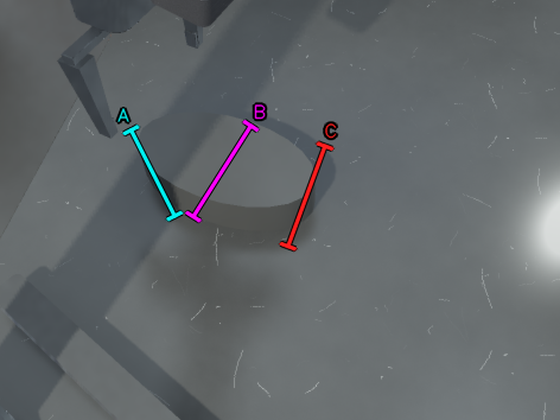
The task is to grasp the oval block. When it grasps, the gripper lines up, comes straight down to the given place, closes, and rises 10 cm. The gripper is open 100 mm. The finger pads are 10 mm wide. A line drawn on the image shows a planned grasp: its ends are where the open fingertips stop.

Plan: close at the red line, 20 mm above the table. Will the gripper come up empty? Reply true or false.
true
